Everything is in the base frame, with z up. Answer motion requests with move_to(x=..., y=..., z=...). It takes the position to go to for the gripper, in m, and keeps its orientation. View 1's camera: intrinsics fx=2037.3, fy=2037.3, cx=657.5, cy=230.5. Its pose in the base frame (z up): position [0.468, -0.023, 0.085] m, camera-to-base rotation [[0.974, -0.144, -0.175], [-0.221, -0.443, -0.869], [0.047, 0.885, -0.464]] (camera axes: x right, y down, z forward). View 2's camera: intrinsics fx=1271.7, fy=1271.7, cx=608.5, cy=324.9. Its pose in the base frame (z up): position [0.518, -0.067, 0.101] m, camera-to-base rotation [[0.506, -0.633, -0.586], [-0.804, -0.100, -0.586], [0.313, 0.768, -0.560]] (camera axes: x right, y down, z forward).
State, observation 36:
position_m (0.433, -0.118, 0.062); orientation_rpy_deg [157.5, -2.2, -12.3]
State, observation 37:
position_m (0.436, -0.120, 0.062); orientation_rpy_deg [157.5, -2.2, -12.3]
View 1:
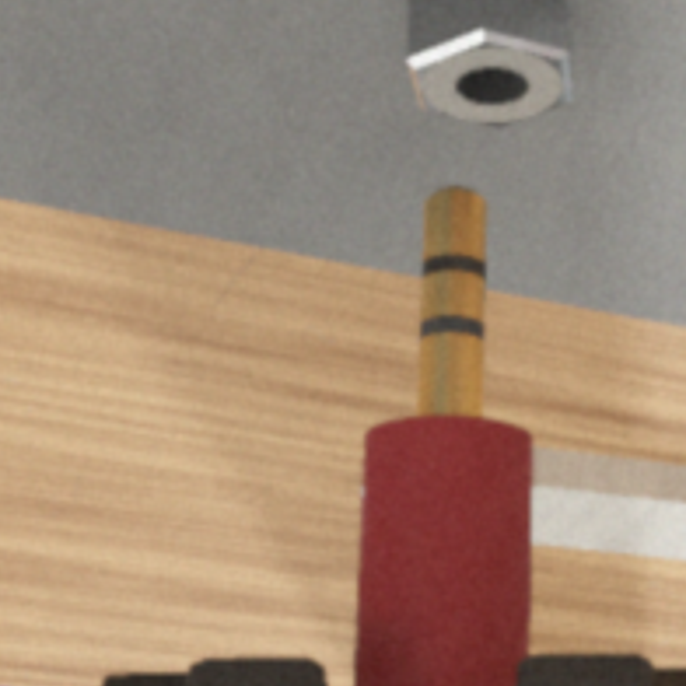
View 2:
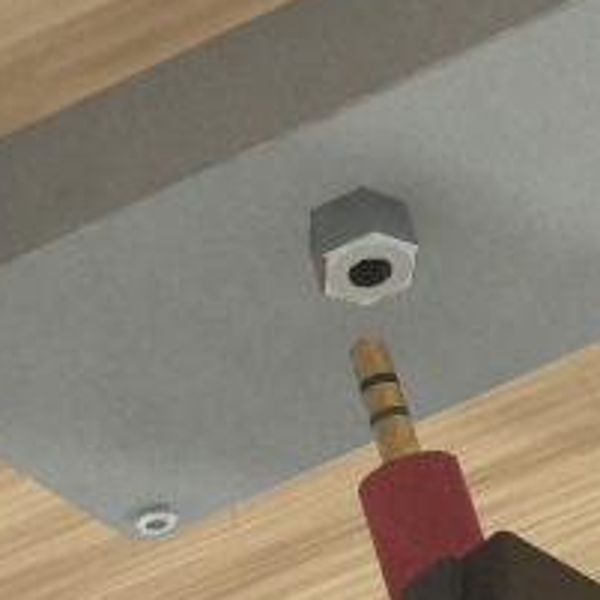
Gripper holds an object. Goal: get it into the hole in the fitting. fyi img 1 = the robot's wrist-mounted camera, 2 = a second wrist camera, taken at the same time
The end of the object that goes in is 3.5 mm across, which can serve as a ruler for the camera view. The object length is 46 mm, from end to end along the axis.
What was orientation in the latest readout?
[157.5, -2.2, -12.3]

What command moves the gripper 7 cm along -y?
move_to(x=0.436, y=-0.190, z=0.062)

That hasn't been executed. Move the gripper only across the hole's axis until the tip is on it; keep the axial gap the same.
move_to(x=0.438, y=-0.121, z=0.062)
